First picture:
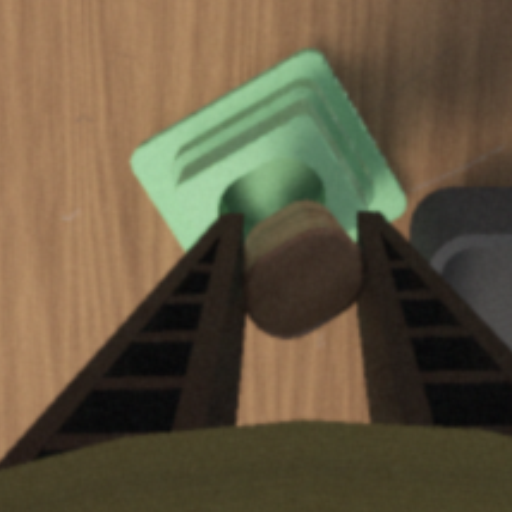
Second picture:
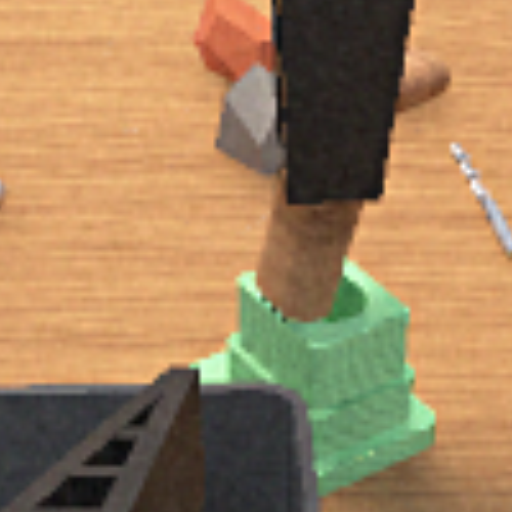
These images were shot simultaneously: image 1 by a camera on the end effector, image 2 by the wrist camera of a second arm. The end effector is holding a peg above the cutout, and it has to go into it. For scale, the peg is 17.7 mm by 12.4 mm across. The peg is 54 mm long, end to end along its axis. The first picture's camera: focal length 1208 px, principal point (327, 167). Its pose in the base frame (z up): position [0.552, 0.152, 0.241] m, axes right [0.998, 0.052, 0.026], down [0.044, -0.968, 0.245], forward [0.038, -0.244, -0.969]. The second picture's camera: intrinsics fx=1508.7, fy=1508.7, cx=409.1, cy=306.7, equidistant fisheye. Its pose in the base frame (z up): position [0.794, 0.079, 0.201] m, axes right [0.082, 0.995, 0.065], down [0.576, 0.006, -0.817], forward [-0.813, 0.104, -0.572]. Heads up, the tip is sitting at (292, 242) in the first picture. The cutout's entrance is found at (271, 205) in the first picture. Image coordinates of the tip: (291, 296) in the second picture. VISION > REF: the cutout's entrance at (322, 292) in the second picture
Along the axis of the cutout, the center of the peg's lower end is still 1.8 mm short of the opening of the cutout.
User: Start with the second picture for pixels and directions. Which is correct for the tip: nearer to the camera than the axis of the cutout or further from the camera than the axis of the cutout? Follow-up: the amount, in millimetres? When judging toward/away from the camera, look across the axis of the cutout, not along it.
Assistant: 4 mm nearer
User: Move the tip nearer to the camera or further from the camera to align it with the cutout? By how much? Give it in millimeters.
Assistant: 4 mm further
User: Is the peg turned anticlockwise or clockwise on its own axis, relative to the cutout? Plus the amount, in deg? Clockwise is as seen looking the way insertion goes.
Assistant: 1° anticlockwise
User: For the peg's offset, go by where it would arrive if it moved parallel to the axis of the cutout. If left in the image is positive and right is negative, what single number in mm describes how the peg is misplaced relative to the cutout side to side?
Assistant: +6 mm
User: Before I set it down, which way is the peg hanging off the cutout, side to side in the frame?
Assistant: Left
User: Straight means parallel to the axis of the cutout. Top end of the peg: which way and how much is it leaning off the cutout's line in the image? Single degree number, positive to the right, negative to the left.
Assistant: 12°
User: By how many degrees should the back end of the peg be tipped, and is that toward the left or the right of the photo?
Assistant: 12°, toward the left.
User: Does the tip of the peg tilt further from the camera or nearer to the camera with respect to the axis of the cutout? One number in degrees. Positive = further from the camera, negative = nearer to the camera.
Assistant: 1
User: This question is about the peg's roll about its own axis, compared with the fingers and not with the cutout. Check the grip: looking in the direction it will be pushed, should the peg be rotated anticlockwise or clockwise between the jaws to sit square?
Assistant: It should be rotated clockwise between the jaws.
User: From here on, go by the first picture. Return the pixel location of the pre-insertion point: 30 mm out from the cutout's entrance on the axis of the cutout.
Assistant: (268, 259)
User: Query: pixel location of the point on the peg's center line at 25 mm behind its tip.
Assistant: (297, 258)
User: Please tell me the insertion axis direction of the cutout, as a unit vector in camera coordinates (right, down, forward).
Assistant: [-0.03, -0.25, 0.97]
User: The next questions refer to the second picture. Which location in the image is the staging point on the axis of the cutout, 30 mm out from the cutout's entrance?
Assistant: (327, 159)
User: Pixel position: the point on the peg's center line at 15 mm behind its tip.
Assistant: (309, 233)
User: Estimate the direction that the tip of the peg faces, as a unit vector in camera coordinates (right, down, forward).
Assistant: [-0.27, 0.78, 0.56]
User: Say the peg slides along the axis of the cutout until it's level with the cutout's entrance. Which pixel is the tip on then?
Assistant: (291, 304)
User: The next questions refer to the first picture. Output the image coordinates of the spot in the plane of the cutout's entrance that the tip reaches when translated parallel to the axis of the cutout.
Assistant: (292, 239)
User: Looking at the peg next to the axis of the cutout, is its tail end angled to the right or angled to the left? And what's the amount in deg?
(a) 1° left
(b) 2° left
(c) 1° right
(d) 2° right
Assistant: d
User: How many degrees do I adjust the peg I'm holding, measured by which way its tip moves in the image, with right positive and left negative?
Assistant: 2°
